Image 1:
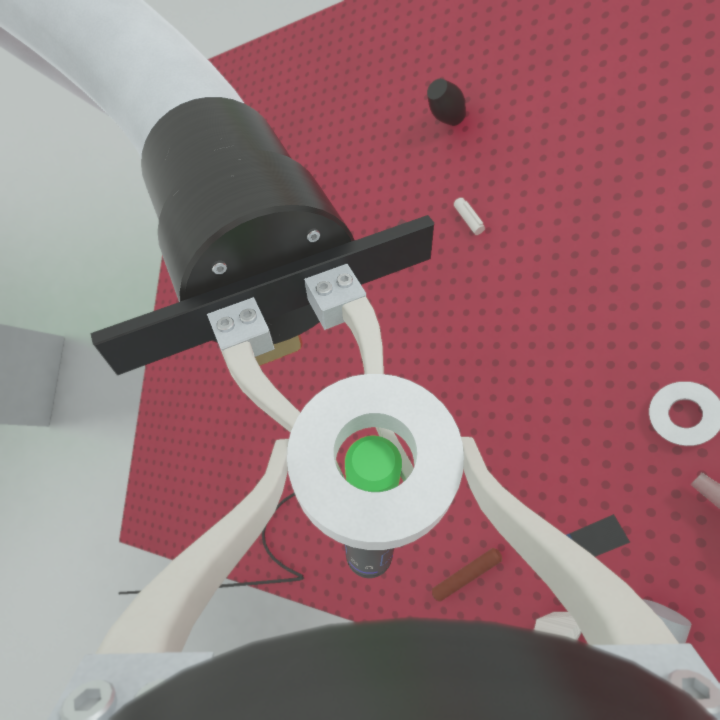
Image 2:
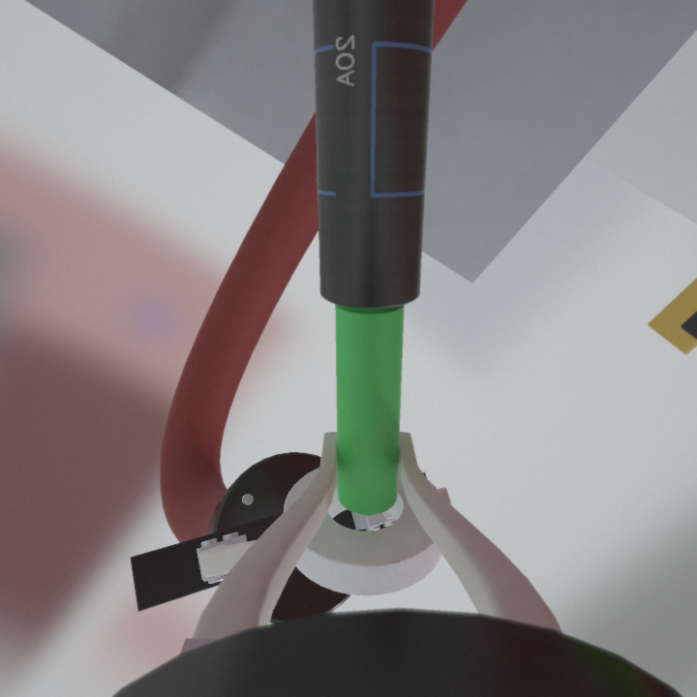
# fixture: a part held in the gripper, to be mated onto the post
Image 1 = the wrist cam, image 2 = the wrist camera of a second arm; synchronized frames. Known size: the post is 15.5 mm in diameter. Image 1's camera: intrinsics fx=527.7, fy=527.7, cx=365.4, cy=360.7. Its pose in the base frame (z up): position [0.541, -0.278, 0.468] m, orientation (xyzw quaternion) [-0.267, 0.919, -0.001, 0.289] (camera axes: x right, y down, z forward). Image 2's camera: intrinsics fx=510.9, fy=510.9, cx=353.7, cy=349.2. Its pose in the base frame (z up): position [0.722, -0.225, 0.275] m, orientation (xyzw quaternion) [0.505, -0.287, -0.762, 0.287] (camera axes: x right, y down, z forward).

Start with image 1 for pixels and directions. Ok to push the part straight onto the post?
Not yet. Move the part 2 mm farther from the camera. Then push it straight on.

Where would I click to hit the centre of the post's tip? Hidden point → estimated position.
(373, 459)

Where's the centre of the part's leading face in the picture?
(374, 463)

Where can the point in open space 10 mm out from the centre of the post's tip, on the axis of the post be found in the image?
(374, 446)

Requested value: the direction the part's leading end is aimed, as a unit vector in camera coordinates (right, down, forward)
[0.00, 0.51, 0.86]

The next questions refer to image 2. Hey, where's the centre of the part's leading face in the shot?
(364, 504)

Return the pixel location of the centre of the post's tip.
(367, 501)

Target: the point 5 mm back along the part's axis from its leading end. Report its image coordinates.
(364, 519)

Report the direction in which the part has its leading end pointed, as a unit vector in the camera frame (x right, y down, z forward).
[0.00, -0.93, -0.37]

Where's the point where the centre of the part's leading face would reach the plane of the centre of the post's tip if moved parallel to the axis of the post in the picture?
(365, 496)

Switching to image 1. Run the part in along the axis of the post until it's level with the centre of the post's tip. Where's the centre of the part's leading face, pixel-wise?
(374, 466)

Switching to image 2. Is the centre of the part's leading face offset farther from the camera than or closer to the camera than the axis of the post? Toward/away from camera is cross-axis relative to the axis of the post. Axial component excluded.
farther

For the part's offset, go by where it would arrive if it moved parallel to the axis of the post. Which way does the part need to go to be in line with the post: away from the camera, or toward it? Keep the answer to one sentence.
It needs to go toward the camera.
